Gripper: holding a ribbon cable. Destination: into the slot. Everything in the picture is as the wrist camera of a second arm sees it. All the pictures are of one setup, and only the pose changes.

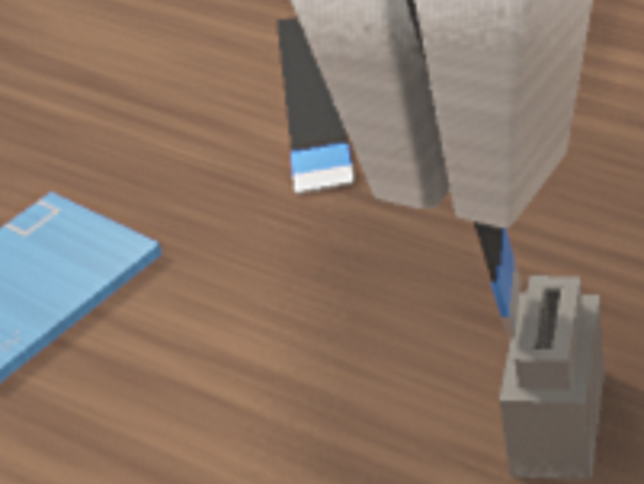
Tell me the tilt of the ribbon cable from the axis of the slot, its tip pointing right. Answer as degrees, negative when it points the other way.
6
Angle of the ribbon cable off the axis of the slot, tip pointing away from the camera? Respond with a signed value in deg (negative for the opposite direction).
5
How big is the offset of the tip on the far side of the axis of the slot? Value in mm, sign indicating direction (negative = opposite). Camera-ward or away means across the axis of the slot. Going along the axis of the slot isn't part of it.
0.7
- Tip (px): (514, 309)

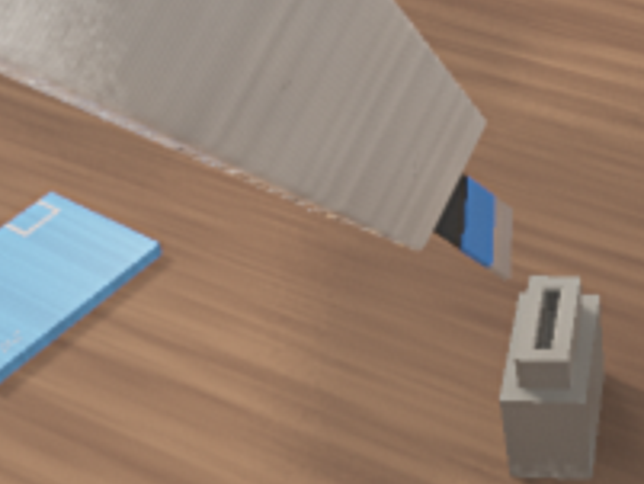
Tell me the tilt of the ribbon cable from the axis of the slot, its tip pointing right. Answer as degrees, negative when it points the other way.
28
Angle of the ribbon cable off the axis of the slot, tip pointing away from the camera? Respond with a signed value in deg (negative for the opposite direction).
21
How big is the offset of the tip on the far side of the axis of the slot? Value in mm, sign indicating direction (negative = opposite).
3.6
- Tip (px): (508, 244)

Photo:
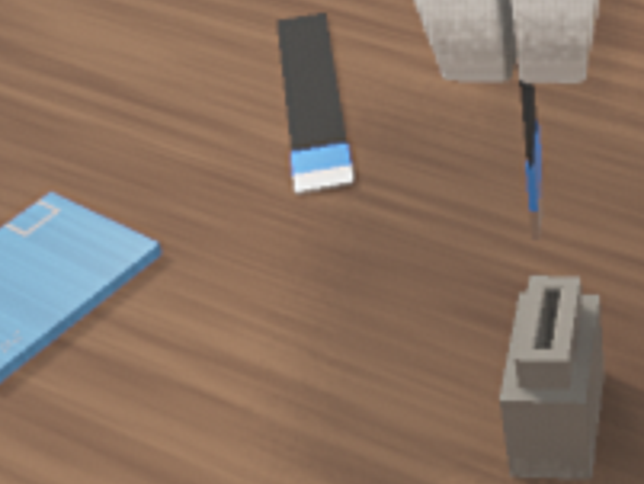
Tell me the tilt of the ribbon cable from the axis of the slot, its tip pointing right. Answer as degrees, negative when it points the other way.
-1
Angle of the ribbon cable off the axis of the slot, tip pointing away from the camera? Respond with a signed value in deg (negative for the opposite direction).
-2
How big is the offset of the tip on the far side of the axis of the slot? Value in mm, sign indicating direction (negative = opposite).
0.3
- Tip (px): (538, 214)

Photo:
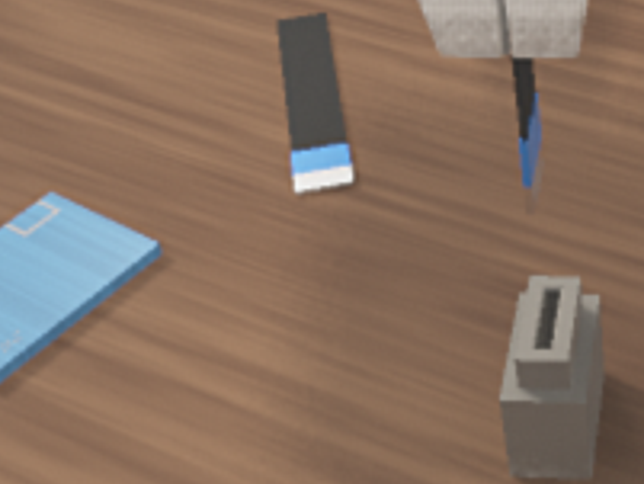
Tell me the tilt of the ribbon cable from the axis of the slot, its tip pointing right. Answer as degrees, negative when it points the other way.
0
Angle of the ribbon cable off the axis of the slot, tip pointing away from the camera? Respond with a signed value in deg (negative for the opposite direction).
0
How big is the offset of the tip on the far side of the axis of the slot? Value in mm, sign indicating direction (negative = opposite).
0.0
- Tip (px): (535, 189)

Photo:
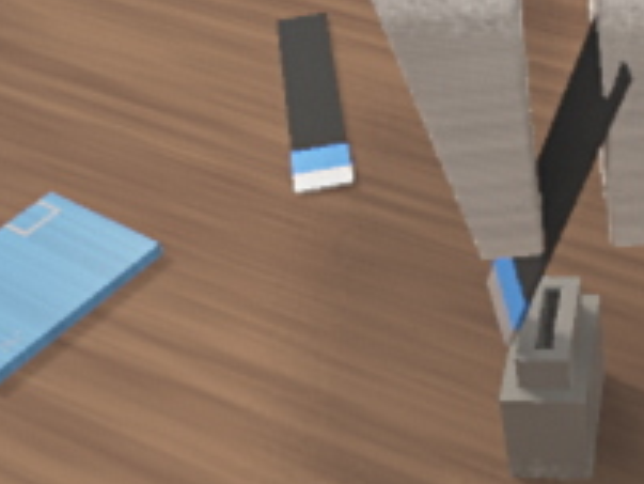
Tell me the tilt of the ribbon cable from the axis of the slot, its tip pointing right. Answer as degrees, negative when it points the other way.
-16
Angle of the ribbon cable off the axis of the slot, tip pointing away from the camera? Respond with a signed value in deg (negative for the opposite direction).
17
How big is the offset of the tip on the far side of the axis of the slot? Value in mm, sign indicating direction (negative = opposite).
-0.2
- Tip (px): (499, 313)

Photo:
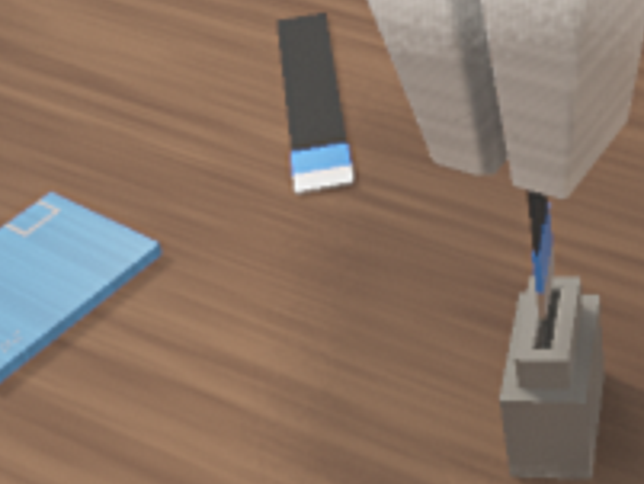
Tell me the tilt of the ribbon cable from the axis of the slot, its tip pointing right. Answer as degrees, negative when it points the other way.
0
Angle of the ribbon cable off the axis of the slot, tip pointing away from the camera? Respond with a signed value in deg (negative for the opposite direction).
0
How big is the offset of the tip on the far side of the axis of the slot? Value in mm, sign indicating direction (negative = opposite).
0.2
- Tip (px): (547, 291)
